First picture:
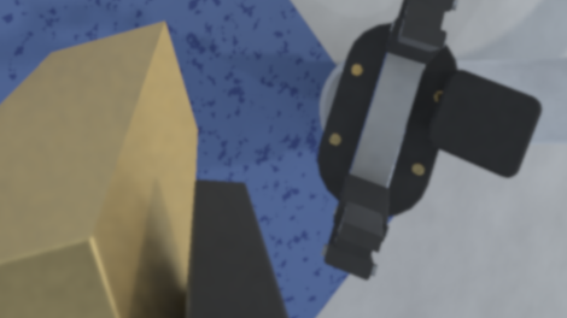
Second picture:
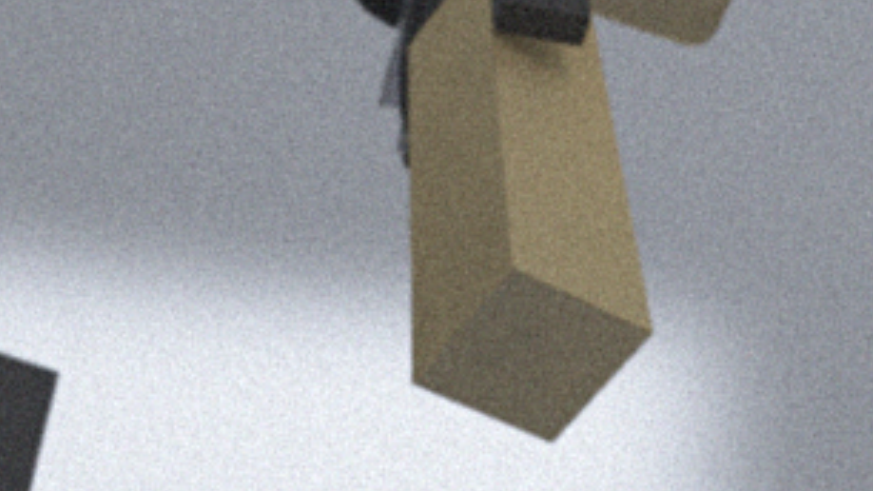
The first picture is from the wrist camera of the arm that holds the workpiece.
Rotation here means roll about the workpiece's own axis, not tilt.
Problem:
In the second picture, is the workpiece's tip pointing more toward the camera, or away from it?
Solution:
Toward
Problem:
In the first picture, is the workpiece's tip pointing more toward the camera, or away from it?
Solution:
Away
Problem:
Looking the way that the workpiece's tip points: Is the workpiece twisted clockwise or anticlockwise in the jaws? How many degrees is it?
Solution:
Anticlockwise, 20°
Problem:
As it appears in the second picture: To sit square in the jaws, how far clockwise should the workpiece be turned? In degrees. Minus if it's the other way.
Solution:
-20
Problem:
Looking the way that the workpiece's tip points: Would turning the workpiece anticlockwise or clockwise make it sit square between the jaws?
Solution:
Clockwise
